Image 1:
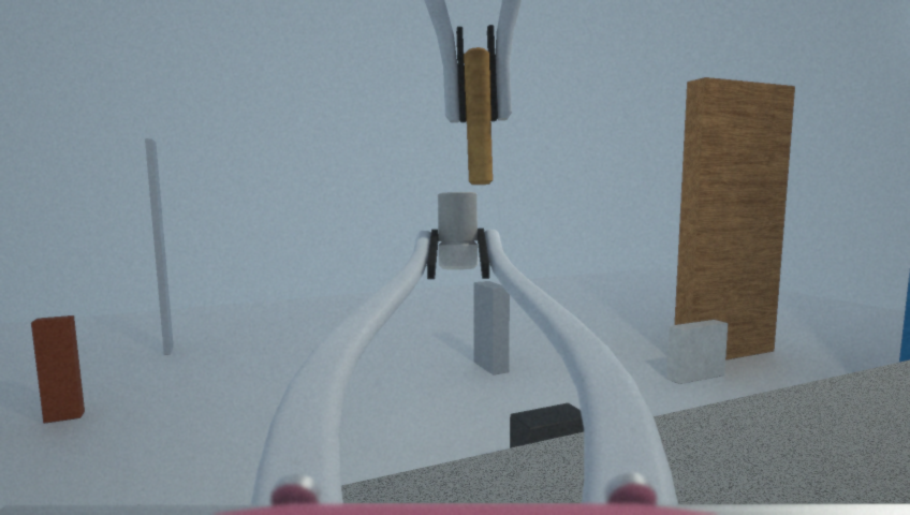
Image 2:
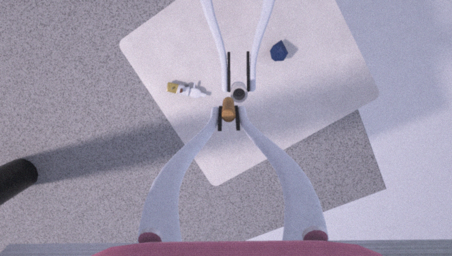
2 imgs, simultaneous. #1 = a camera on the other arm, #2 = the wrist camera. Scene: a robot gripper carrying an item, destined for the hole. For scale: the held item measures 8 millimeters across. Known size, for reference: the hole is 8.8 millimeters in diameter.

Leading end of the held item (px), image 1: [480, 184]
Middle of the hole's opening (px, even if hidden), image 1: [457, 193]
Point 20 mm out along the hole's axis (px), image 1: [456, 129]
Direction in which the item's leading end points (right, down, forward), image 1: [0.04, 1.00, 0.09]
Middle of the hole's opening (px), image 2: [239, 94]
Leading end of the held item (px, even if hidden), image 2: [228, 102]
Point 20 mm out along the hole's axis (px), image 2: [239, 99]
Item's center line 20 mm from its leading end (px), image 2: [228, 107]
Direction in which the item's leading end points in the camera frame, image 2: [0.03, -0.29, 0.96]
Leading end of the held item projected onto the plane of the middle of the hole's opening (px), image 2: [228, 101]
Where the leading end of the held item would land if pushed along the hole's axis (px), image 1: [481, 194]

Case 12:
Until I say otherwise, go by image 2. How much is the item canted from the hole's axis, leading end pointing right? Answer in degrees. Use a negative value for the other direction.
-1

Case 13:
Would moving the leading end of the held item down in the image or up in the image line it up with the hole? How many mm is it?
Up, 5 mm

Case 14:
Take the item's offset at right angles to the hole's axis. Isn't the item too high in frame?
No

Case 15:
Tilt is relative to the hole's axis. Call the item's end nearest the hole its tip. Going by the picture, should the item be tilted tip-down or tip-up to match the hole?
tip-up

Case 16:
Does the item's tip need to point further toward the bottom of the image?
No

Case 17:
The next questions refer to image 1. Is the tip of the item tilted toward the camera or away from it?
away

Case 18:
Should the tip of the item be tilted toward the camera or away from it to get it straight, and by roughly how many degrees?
Toward the camera, 2°
